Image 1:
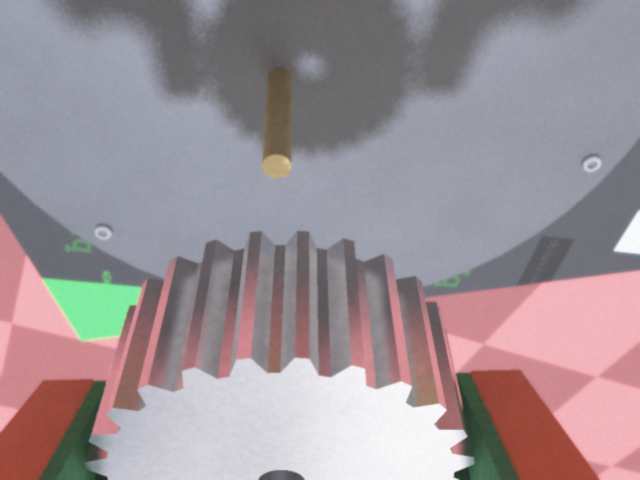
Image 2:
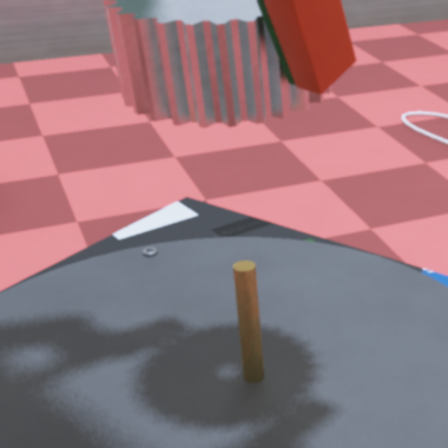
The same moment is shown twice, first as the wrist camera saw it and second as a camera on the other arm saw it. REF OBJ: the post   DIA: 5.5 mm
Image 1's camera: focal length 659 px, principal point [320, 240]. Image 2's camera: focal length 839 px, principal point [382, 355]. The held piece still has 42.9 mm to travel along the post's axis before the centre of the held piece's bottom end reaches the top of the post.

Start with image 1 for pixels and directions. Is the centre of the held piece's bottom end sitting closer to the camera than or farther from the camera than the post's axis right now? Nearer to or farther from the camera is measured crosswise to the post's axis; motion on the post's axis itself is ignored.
farther

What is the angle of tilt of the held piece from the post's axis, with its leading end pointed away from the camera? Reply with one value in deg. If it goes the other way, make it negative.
+2.6

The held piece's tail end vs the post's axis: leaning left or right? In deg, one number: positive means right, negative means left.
-0.9

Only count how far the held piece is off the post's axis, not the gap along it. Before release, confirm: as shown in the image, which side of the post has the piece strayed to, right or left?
Right
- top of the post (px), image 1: [276, 166]
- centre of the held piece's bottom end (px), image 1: [286, 354]
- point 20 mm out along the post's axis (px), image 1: [273, 237]
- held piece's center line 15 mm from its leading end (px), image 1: [282, 447]
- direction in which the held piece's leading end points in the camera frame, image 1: [-0.01, -0.64, 0.77]
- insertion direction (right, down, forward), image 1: [-0.03, -0.67, 0.74]
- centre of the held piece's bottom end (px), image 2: [228, 87]
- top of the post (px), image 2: [244, 265]
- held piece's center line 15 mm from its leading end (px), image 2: [220, 16]
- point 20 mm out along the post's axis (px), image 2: [237, 190]
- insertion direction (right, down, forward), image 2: [-0.02, 0.82, 0.57]
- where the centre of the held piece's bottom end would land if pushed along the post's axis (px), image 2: [243, 260]
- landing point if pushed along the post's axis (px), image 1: [288, 174]
